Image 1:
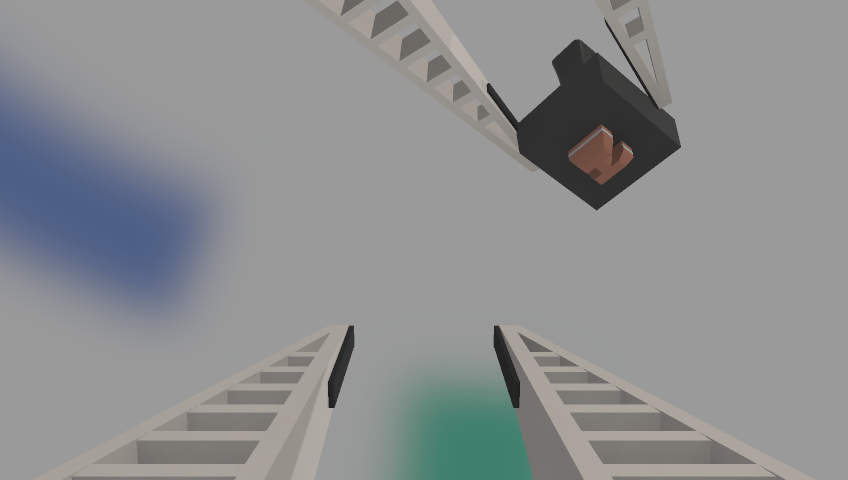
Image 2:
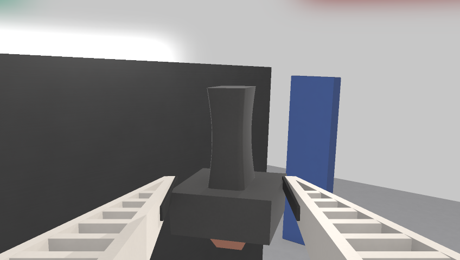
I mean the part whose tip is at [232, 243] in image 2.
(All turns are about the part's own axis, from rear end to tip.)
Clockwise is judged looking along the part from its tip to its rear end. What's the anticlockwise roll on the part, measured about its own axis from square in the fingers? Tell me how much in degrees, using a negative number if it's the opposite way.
15.3

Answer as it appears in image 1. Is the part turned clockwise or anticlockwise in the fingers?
Anticlockwise

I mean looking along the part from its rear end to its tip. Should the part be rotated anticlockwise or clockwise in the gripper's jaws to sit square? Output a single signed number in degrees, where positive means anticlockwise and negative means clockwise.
15.3
